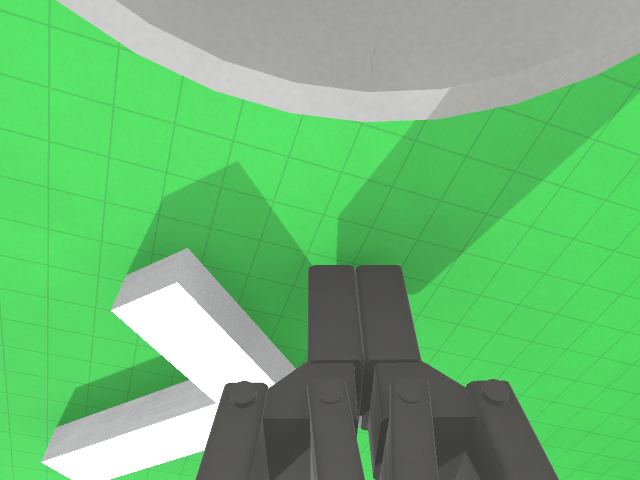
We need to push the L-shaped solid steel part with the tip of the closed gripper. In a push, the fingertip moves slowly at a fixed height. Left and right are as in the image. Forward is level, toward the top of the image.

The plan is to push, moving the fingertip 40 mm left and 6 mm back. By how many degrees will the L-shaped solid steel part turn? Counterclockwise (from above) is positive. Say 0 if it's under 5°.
19

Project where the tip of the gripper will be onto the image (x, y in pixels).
[194, 321]

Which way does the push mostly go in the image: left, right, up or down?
left
